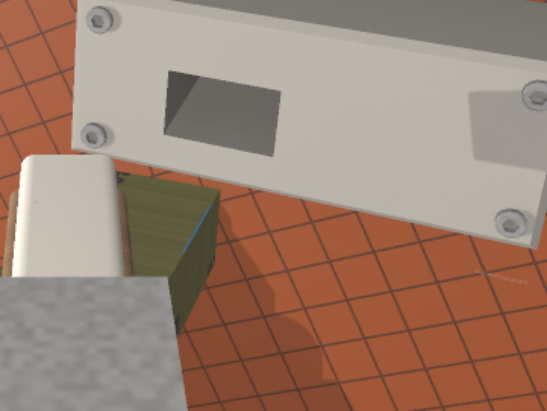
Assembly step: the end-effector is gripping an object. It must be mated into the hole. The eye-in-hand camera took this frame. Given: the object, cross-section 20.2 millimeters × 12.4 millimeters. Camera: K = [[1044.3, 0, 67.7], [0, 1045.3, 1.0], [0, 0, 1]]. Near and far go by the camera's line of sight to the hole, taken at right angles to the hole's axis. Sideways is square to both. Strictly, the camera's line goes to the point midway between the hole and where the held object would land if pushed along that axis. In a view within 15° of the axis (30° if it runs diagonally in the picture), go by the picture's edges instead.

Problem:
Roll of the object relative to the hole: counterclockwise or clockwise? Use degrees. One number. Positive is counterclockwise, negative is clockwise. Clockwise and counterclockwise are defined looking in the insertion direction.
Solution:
2.4
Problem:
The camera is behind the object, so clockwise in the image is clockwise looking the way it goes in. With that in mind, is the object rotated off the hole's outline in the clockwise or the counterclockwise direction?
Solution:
It's rotated off in the counterclockwise direction.
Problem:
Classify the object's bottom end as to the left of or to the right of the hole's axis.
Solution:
left
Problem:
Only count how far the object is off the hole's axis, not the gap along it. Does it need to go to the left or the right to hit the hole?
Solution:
right
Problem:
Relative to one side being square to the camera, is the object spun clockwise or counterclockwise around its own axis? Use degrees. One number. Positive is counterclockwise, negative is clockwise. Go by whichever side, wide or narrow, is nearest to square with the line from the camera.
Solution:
28.1
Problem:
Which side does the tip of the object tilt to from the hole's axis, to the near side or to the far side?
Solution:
far side
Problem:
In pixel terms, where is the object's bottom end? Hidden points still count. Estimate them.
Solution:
[155, 213]
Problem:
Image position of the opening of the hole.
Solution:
[220, 113]
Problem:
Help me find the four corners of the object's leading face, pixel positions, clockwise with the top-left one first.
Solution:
[100, 170], [217, 190], [211, 257], [96, 235]
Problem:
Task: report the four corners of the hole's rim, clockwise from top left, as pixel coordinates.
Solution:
[168, 70], [281, 91], [273, 157], [163, 134]
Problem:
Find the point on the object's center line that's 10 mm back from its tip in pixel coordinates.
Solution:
[138, 238]
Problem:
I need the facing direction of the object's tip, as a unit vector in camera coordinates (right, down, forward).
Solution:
[0.34, -0.19, 0.92]
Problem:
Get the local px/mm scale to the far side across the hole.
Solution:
4.6
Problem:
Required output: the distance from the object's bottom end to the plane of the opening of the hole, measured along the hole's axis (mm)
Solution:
40.4
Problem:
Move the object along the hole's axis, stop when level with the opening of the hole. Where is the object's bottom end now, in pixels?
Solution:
[214, 108]
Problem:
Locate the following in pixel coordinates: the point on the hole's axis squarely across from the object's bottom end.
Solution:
[163, 220]
